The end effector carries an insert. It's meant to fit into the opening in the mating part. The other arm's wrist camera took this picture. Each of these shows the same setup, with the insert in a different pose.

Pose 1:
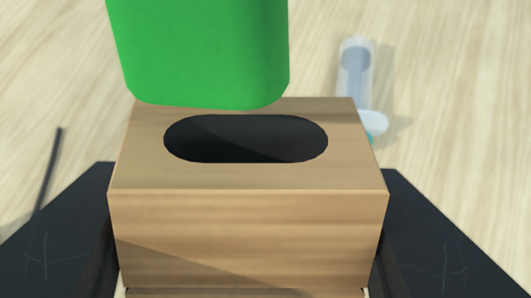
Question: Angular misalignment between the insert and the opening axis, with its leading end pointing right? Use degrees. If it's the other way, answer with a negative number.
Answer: 5.6
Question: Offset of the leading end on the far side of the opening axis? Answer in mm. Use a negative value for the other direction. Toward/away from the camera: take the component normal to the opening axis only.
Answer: 0.1
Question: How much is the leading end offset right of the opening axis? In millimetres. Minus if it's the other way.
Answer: -5.1
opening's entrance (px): (245, 137)
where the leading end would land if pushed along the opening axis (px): (208, 136)
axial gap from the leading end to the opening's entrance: 7.9 mm

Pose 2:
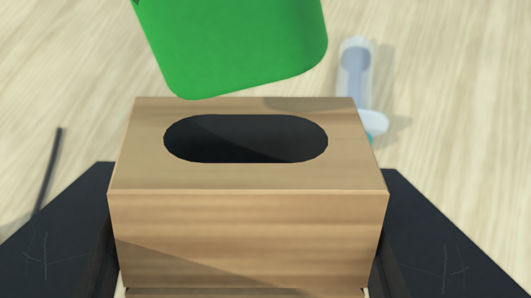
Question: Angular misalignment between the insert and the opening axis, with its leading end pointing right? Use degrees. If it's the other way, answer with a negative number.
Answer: 17.2
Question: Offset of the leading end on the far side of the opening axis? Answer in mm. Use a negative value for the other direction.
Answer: 2.1
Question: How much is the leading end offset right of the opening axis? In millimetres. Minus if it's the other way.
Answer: 0.0
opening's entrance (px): (245, 137)
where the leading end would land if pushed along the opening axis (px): (245, 129)
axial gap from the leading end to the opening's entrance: 9.3 mm

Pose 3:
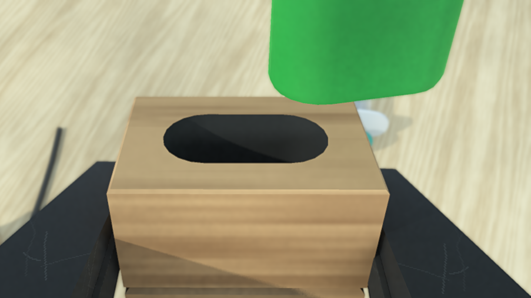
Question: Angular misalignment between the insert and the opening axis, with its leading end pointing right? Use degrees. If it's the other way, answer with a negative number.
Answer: 0.0
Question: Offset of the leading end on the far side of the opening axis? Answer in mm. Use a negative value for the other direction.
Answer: -0.9
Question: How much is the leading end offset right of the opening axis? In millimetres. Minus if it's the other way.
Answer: 13.1
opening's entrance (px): (245, 137)
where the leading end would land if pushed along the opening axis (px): (343, 149)
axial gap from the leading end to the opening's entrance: 10.4 mm

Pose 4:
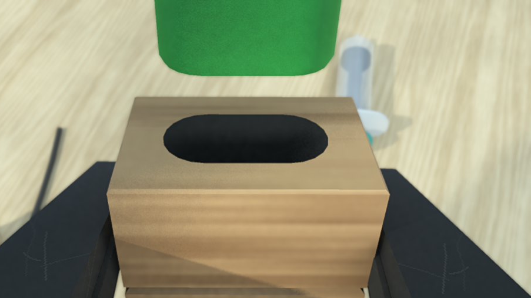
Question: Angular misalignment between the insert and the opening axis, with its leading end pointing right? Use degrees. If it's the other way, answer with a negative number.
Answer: 0.0
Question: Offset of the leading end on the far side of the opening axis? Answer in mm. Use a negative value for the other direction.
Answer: -0.3
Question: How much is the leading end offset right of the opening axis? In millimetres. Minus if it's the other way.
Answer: -0.2
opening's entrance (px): (245, 137)
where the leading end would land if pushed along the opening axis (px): (243, 138)
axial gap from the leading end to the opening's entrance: 12.0 mm

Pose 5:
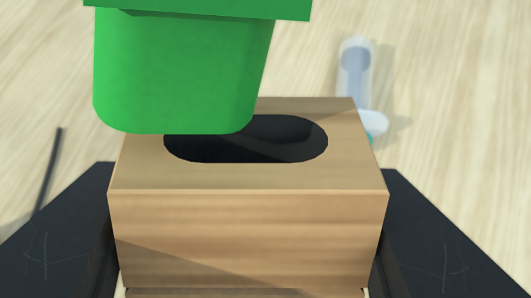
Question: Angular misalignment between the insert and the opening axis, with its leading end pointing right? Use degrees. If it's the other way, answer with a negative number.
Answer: -10.0
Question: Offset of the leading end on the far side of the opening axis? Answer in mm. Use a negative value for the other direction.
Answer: 0.7
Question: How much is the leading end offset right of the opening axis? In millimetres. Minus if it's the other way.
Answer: -9.4
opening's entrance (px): (245, 137)
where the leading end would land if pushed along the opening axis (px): (176, 135)
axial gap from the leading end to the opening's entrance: 3.8 mm

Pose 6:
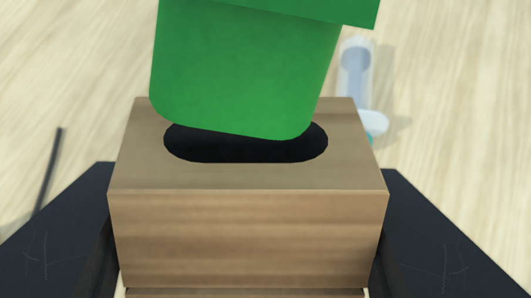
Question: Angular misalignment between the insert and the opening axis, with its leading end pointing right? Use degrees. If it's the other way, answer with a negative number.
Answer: -10.6
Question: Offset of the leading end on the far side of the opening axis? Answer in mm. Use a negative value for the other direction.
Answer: -0.6
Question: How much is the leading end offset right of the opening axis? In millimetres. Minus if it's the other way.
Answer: -2.2
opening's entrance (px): (245, 137)
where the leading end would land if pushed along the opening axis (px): (229, 139)
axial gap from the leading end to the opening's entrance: 4.4 mm

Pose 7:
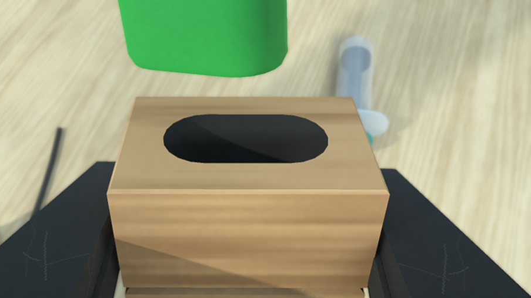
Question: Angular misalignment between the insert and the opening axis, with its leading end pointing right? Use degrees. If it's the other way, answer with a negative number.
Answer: 4.7
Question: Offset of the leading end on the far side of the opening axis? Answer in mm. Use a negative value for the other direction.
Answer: 2.3
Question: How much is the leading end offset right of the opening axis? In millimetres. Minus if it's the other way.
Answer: -5.2
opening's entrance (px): (245, 137)
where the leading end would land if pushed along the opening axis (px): (207, 128)
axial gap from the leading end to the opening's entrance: 10.6 mm

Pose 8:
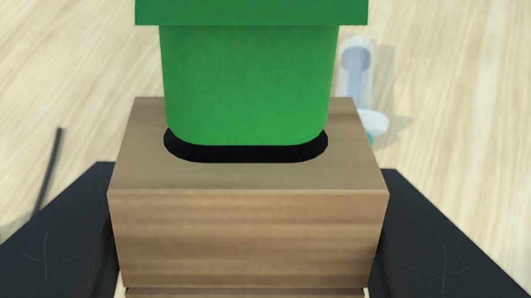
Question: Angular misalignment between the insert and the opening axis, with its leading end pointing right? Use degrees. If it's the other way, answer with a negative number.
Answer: 0.0
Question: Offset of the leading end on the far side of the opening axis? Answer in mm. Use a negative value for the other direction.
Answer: 0.0
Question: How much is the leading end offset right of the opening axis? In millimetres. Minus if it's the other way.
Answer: 0.0
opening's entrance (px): (245, 137)
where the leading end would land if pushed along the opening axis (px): (245, 137)
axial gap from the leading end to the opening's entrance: 2.2 mm
